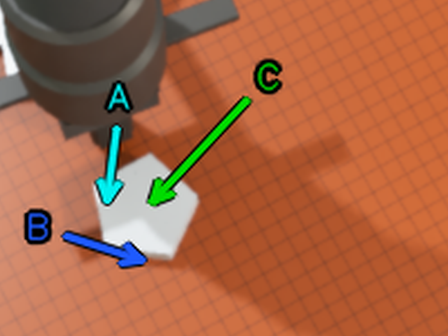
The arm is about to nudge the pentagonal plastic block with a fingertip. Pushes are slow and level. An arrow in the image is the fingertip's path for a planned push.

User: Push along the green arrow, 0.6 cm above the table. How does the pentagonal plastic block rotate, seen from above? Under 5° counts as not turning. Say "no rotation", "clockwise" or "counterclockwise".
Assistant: no rotation
